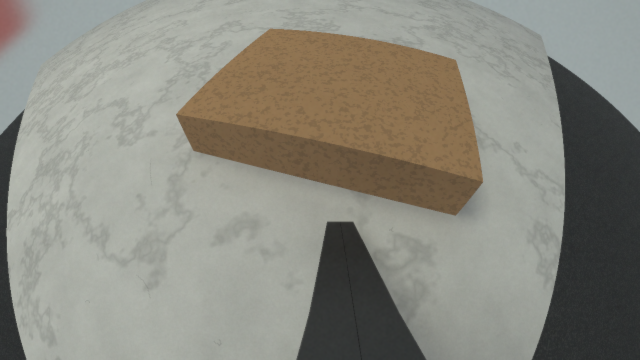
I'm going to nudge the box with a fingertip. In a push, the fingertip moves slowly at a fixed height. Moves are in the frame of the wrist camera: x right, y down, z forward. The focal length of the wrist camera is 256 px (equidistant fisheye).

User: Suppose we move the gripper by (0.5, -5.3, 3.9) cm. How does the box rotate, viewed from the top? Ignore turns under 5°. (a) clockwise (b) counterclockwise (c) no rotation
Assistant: c

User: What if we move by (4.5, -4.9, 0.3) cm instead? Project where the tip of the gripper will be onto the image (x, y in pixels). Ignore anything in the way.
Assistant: (421, 133)
